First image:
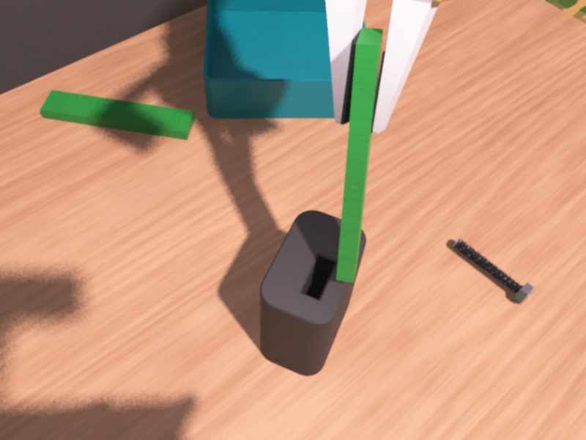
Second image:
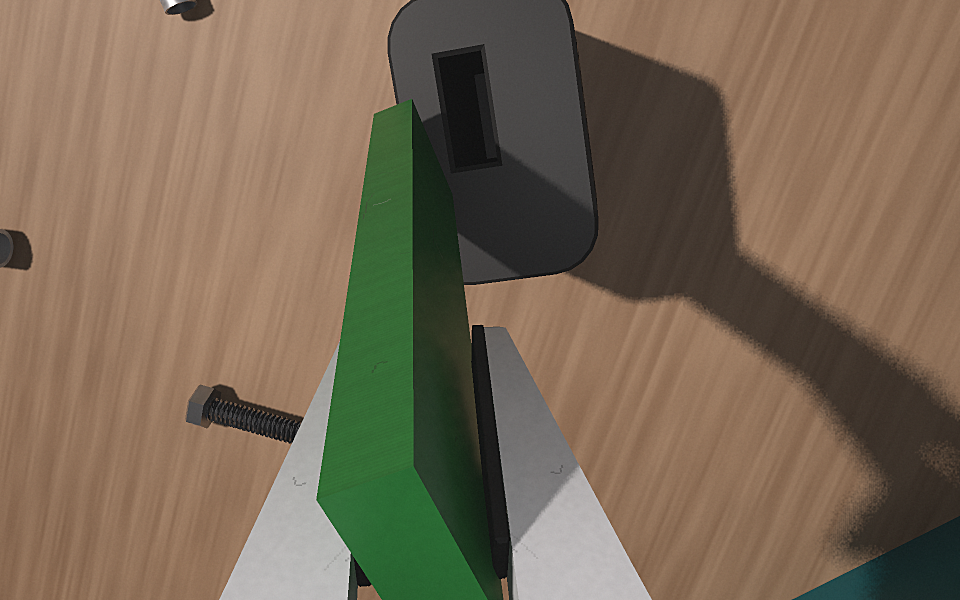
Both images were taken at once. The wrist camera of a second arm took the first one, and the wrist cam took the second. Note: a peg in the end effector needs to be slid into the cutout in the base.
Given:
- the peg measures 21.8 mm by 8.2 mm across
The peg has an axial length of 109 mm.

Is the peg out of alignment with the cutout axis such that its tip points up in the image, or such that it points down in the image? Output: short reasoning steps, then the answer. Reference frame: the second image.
Tip at [414, 155]
50 mm back along its center line: [415, 263]
If it were straight, that would be at [338, 166]
The difference has a component of 97.8 px down in the image
At about 6.83 px/mm, that's 97.8 / 6.83 = 14.3 mm
Its back end leans asin(14.3 / 50) = 17° that way, so its tip points up in the image
Answer: up
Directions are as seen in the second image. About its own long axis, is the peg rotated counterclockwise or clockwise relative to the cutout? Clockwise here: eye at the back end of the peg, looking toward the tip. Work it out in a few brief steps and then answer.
Across its tip, its midline runs from [395, 162] to [432, 147]
Matched to the cutout, that would run from [394, 158] to [434, 151]
So it's rolled about 11° counterclockwise
Answer: counterclockwise
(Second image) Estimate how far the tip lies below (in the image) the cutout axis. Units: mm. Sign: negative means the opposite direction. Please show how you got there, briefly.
Tip at [414, 155], cutout at [467, 110]
Gap along the axis ≈ 5.4 mm
Pushed straight in, it lands at [419, 154]
Its miss has a component of 44.3 px down in the image
Scale that way ≈ 4.88 px/mm
Offset = 44.3 / 4.88 = 9.1 mm
Answer: 9.1
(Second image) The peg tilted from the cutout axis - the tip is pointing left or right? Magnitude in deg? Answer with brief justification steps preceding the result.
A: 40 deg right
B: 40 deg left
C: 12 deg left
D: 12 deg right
Tip at [414, 155]
50 mm back along its center line: [415, 263]
If it were straight, that would be at [338, 166]
The difference has a component of 68.6 px right
At about 6.65 px/mm, that's 68.6 / 6.65 = 10.3 mm
Its back end leans asin(10.3 / 50) = 12° that way, so its tip points left
Answer: C
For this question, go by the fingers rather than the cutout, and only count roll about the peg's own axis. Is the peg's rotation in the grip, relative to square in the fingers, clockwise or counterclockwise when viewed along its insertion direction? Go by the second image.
Counterclockwise
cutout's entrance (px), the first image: [318, 276]
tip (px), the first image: [347, 266]
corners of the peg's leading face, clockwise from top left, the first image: [342, 252], [358, 254], [353, 282], [336, 280]
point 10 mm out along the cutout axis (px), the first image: [320, 265]
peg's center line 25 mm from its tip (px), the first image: [352, 223]
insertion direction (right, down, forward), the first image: [-0.05, 0.58, 0.82]
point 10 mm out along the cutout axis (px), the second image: [459, 108]
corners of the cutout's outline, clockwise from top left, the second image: [436, 57], [480, 49], [497, 161], [454, 168]
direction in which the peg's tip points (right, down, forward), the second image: [-0.08, -0.48, 0.87]
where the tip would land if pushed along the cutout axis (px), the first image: [346, 272]
